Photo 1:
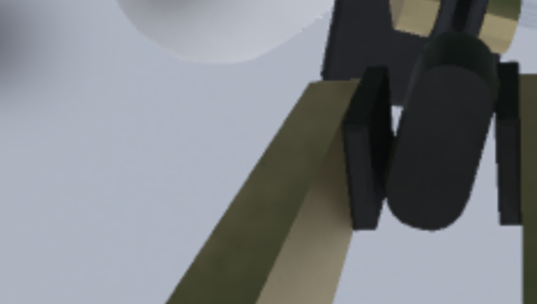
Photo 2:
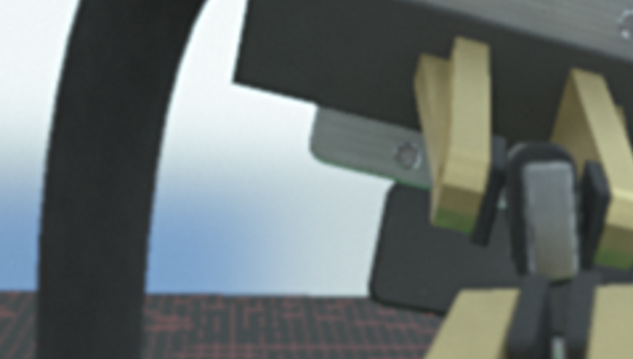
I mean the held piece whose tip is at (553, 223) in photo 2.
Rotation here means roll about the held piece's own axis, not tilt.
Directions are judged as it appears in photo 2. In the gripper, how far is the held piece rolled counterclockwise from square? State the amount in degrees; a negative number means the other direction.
18
